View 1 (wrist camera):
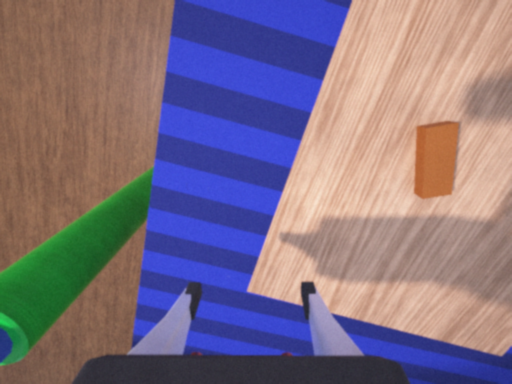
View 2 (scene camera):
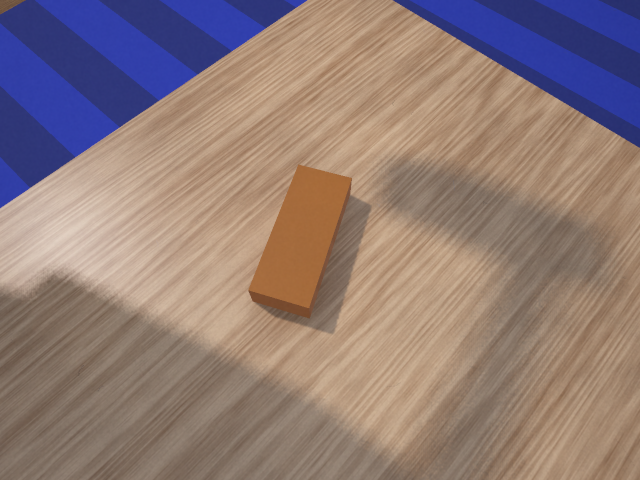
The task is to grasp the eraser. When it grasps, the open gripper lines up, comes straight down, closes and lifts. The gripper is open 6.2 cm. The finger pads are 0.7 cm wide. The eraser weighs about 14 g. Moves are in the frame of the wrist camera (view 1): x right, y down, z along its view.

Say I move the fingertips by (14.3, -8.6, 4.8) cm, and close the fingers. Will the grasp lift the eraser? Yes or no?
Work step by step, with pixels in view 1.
Open fingertips: (389, 161) and (467, 159)
Their height above the table: 0.4 cm
Way in: clear.
The fingers overlap it by 0.9 cm from their tips.
Width at the pads: 2.4 cm
Once gripped, the pads press on it about 5° from head-on.
Weight: about 14 g
Center of mass: (434, 160), 0.0 cm horizontally from the middle of where it's gripped
The pads can hold that.
Answer: Yes
